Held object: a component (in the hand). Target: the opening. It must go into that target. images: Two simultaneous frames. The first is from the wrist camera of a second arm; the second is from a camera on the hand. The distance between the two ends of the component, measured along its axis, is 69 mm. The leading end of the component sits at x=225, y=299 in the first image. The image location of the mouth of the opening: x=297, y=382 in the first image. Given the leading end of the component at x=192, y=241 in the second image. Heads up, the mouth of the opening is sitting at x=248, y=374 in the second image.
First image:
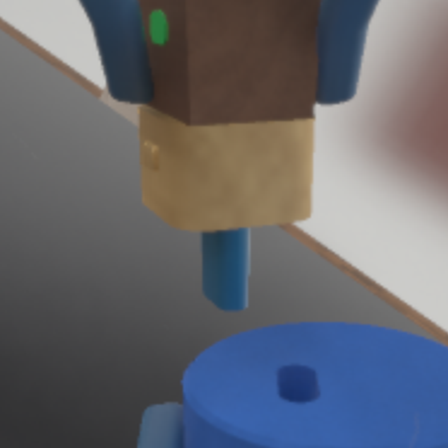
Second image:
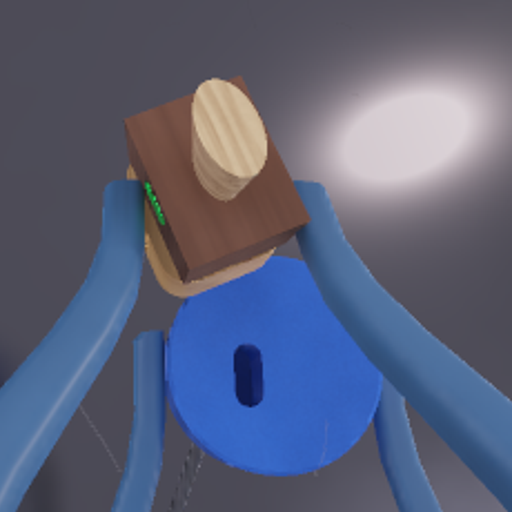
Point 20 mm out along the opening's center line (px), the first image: x=302, y=253
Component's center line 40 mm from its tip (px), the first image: x=223, y=59
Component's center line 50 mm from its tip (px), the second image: x=215, y=170
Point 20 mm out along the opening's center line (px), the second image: x=263, y=367
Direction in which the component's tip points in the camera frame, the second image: [-0.01, 0.29, 0.96]
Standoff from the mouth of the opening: 2.8 mm
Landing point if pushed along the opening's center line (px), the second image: x=191, y=244
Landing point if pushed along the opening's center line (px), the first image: x=225, y=314
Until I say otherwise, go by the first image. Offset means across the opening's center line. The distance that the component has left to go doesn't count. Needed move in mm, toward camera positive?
28.6 mm
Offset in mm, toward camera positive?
-28.6 mm
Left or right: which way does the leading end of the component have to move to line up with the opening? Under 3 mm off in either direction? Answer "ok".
Right
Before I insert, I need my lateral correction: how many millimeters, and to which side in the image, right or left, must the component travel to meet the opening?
12.0 mm, right
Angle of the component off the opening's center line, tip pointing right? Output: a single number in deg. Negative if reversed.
0
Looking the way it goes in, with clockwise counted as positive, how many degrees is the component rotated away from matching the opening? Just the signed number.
-21
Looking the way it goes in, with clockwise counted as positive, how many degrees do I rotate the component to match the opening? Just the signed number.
+21
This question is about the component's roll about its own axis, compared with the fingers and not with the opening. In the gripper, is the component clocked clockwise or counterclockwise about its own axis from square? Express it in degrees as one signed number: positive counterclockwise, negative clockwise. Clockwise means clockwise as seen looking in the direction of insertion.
23
